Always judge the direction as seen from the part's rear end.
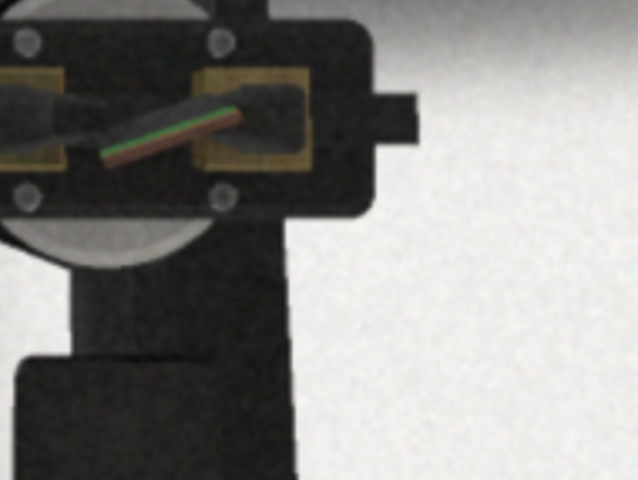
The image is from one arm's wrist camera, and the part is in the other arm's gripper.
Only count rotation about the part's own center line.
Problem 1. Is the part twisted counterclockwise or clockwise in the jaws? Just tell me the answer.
Clockwise
